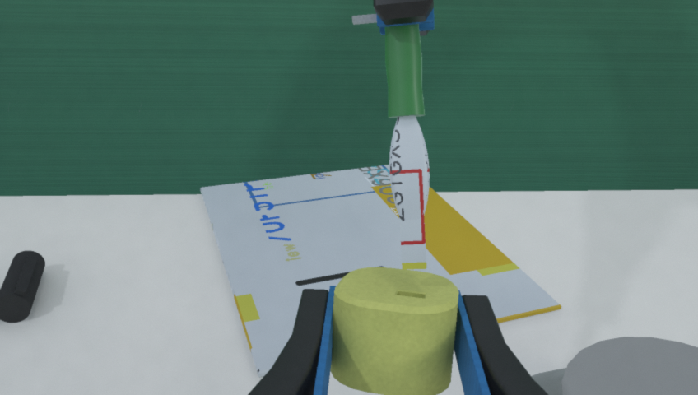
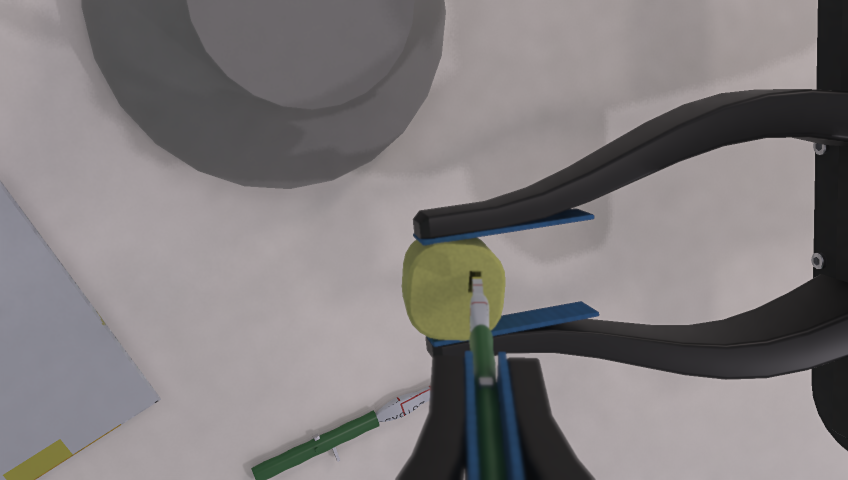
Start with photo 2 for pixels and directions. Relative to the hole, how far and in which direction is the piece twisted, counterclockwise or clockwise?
It's twisted 4.9° counterclockwise.
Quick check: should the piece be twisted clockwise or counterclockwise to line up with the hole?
clockwise
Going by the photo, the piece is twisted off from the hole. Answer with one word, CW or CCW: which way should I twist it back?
CW
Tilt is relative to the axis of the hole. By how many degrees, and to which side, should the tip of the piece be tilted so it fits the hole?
7.8° to the left
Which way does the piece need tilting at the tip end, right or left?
Left
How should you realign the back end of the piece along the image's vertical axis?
Tilt it up
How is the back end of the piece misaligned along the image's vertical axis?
Tilted down
